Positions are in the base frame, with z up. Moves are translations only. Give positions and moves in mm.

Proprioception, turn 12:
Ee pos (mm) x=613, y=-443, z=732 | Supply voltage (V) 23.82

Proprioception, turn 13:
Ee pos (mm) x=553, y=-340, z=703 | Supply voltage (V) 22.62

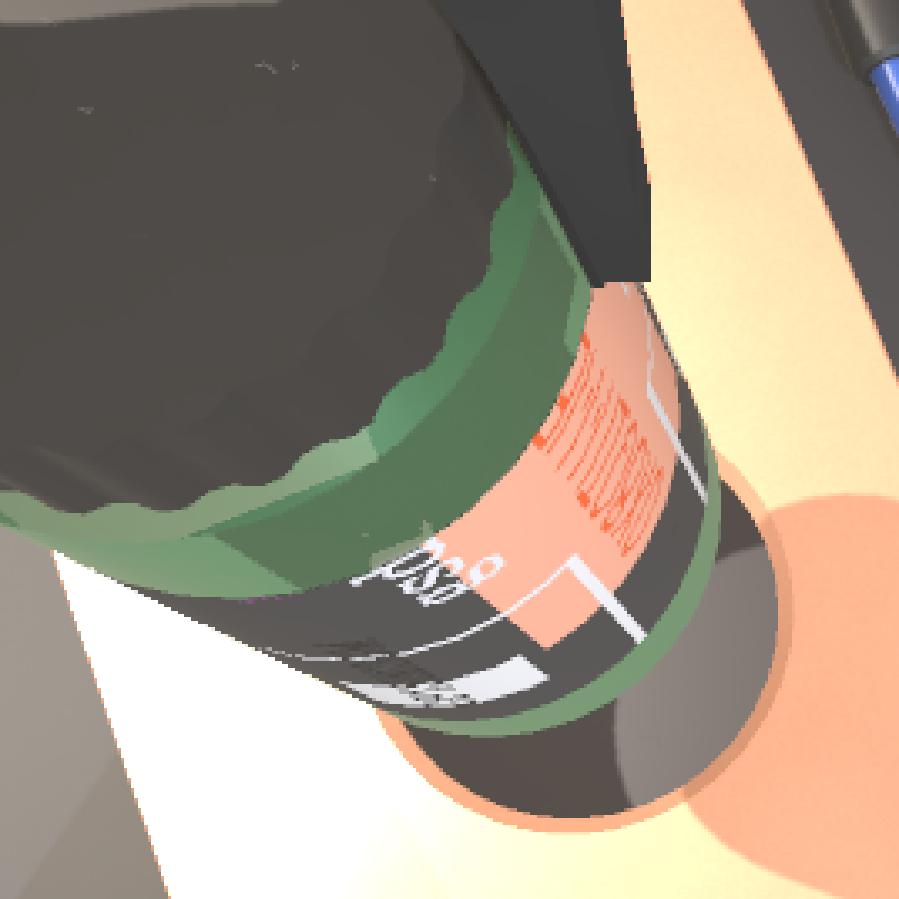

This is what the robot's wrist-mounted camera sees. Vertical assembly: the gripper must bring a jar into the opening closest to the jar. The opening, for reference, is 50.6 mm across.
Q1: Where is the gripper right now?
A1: x=553, y=-340, z=703
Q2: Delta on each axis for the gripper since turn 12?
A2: x=-60, y=103, z=-29
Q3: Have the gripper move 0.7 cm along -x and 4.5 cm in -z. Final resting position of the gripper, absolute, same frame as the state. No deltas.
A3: x=546, y=-340, z=658
